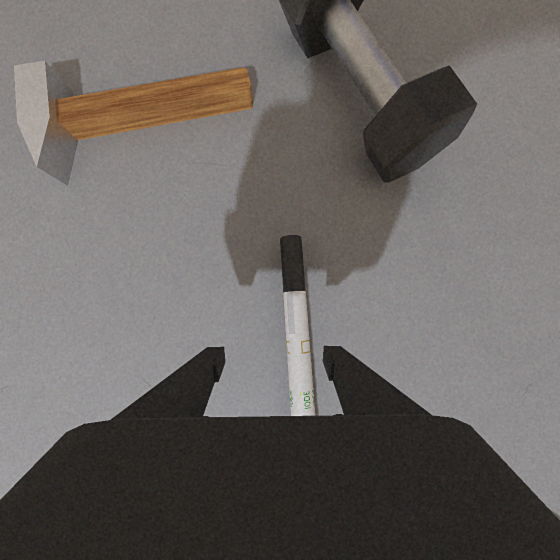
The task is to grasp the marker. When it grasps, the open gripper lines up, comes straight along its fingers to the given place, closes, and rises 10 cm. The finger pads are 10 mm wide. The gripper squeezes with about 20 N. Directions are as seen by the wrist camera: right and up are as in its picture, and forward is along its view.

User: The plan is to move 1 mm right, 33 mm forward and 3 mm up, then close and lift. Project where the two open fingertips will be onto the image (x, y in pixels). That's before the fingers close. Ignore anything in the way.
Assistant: [239, 332] and [315, 332]

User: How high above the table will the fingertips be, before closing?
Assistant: 8 mm

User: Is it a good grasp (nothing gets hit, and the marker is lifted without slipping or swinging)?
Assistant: Yes.

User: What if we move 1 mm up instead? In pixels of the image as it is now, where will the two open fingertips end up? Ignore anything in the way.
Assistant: [225, 351] and [322, 350]

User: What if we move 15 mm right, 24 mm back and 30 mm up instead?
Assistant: [245, 303] and [369, 302]
